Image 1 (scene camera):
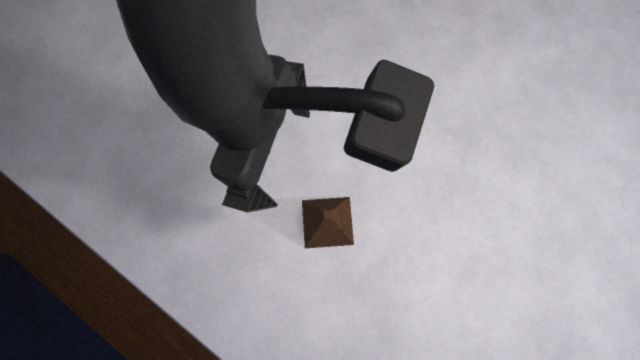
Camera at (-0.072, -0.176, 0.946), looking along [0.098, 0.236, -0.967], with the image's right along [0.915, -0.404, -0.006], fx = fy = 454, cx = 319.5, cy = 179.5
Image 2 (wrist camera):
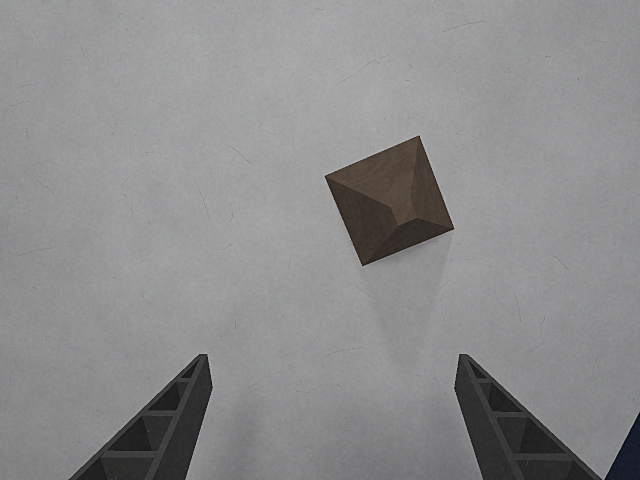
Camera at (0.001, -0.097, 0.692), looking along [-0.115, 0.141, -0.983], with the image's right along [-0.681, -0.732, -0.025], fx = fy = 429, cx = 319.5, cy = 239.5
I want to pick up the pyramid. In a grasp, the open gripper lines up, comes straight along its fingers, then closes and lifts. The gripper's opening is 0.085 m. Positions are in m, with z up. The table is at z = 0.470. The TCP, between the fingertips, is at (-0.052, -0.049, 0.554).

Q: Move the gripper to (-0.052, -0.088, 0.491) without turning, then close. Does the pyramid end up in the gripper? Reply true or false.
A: false
